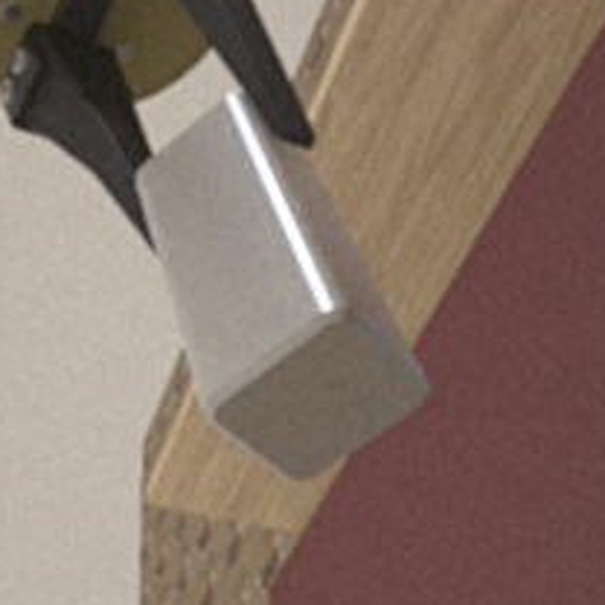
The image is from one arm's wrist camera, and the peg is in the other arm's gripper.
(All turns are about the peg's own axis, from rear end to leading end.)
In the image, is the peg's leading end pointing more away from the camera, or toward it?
toward
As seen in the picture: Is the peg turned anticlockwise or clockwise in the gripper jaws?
clockwise
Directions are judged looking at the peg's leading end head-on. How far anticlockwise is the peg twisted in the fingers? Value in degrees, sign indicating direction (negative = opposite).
-23
